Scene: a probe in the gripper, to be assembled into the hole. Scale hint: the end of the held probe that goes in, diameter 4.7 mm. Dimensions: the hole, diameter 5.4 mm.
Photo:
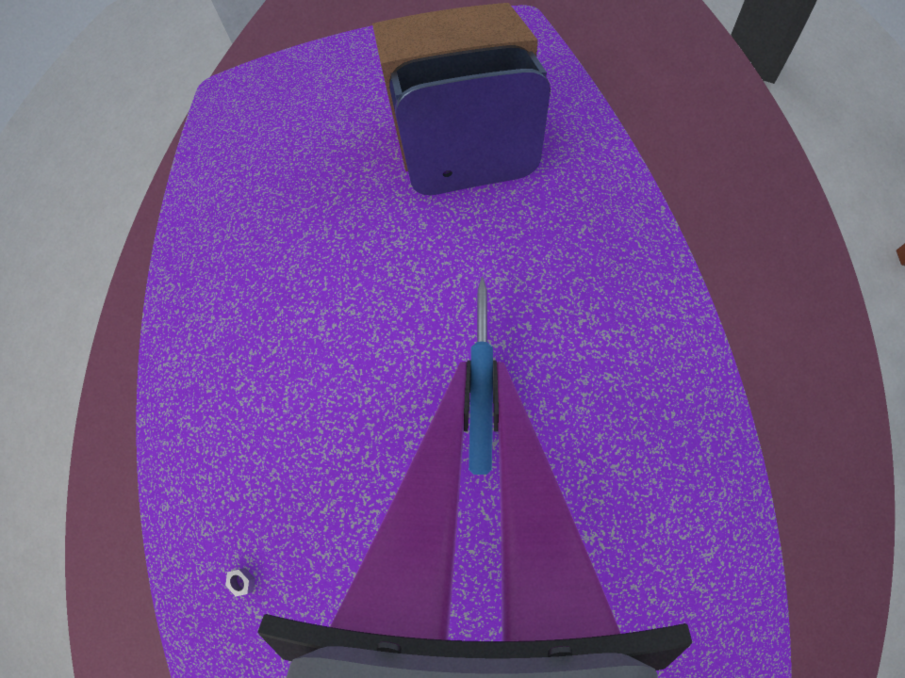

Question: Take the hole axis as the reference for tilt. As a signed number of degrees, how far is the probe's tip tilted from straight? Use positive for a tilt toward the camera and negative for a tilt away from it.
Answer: +2°
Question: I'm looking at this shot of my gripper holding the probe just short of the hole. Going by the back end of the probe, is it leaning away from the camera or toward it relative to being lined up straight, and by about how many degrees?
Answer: Away from the camera, 2°
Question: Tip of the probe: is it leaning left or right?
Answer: Right.
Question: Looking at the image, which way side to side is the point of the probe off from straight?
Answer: Right
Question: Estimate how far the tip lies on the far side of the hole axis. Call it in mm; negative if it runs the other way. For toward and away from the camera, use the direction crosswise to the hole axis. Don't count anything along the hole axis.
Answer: 1
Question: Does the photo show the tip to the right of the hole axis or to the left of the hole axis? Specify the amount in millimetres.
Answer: 2 mm right
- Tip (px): (482, 276)
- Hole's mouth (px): (447, 173)
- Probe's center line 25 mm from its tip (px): (482, 327)
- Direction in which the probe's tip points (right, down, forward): [0.03, -0.96, 0.28]
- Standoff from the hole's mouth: 67 mm
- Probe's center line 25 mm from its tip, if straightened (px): (495, 324)
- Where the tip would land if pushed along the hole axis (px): (451, 173)
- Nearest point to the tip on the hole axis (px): (477, 277)
